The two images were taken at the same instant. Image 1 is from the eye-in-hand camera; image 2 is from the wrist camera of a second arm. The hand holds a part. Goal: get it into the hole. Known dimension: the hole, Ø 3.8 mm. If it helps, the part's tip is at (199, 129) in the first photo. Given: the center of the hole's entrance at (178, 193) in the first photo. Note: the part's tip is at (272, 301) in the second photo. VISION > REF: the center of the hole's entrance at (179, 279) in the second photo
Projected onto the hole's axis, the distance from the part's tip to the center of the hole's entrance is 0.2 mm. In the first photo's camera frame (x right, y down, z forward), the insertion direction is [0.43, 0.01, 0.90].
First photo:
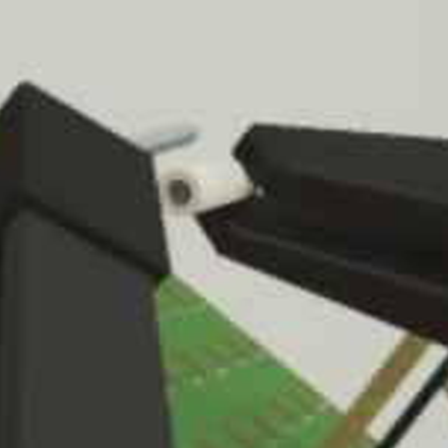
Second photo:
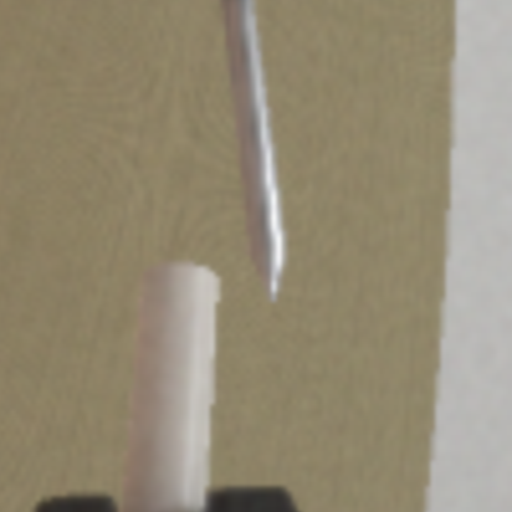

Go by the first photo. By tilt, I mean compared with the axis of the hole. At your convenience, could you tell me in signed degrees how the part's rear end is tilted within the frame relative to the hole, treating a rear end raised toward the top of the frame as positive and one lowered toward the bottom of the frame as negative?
-3.7°

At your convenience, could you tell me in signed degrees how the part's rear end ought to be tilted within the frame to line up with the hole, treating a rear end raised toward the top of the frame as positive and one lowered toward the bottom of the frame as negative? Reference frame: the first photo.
+3.7°

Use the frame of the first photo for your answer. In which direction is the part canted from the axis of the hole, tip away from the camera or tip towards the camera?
towards

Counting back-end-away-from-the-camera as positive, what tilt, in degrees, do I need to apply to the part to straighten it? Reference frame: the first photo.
-5.4 degrees

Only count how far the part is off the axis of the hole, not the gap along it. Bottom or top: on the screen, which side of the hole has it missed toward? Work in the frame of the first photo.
top

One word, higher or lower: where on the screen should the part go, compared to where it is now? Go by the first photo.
lower

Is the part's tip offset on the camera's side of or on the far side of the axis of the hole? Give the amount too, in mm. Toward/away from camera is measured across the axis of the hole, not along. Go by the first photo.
4.8 mm to the camera's side

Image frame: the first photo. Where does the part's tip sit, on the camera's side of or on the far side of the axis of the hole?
camera's side
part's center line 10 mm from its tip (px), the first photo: (168, 138)
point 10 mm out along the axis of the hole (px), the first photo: (152, 200)
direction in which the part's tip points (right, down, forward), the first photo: [0.50, -0.07, 0.87]
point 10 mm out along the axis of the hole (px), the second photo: (184, 179)
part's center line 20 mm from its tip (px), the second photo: (250, 111)
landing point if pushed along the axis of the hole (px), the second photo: (272, 303)
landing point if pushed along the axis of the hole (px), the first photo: (199, 129)
